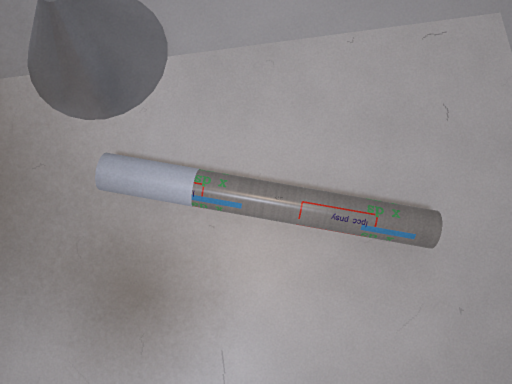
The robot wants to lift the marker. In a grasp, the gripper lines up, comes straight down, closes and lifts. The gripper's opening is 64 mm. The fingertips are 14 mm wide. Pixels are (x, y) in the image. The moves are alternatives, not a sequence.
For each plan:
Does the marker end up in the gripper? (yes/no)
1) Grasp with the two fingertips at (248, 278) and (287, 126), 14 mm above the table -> no
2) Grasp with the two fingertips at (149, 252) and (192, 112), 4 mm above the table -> yes
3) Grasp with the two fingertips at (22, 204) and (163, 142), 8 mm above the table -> no
